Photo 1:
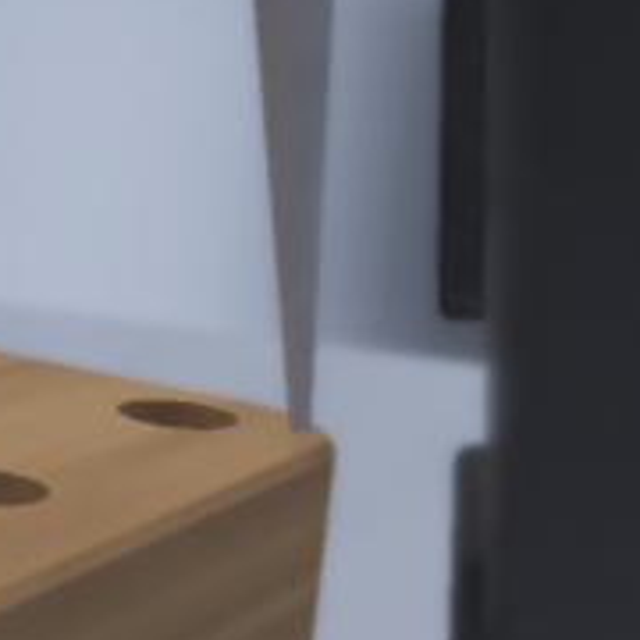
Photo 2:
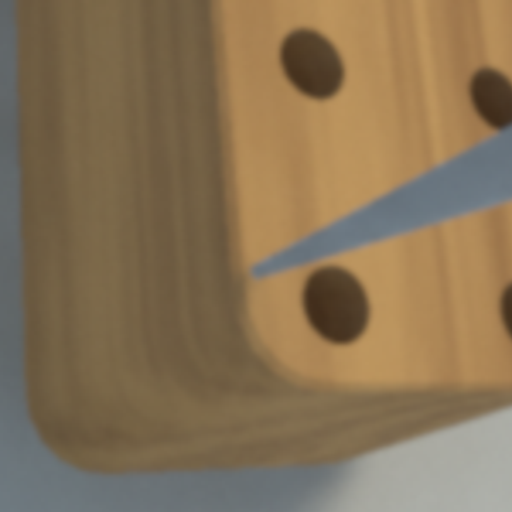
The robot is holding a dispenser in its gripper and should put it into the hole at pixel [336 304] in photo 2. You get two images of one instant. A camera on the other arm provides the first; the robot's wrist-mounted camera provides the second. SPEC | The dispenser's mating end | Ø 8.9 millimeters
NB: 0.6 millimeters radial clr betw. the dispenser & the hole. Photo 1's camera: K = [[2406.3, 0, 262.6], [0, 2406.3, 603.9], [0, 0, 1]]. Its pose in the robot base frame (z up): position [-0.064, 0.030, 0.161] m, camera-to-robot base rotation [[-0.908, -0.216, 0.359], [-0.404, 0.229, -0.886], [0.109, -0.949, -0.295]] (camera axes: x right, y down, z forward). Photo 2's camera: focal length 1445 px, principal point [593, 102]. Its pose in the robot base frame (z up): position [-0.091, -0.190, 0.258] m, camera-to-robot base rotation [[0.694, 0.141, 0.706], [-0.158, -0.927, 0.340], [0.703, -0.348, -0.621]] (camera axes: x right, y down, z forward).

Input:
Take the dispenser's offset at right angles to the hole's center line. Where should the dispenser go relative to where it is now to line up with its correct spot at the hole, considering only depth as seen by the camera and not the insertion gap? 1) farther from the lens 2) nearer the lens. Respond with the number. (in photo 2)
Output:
1
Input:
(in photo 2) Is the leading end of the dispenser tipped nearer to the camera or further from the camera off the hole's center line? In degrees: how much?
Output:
7° nearer
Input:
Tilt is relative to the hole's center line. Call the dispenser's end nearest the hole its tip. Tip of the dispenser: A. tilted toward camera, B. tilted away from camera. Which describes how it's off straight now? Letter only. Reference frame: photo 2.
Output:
A
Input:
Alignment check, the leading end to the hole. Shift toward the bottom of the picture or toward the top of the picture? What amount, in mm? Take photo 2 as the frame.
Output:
8 mm down
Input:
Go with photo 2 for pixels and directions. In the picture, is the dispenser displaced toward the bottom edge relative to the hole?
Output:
No
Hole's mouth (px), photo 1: [177, 414]
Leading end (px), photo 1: [300, 430]
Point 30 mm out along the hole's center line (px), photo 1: [215, 44]
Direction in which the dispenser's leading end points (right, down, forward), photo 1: [0.02, 0.97, 0.26]
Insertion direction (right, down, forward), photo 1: [-0.11, 0.95, 0.29]
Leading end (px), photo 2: [256, 271]
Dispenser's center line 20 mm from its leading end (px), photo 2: [377, 220]
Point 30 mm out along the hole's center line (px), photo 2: [497, 233]
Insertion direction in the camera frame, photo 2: [-0.70, 0.35, 0.62]
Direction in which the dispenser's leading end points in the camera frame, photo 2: [-0.79, 0.34, 0.52]
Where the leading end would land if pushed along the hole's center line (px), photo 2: [249, 275]
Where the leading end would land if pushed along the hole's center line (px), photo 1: [298, 448]
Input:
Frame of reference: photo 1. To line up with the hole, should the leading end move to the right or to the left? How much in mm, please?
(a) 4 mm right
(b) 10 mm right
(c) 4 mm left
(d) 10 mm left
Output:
d
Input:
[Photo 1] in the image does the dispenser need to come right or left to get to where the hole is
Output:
left
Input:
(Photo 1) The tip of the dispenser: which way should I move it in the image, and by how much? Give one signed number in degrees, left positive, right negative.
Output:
7°
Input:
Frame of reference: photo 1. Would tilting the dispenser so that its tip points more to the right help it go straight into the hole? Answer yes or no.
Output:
no
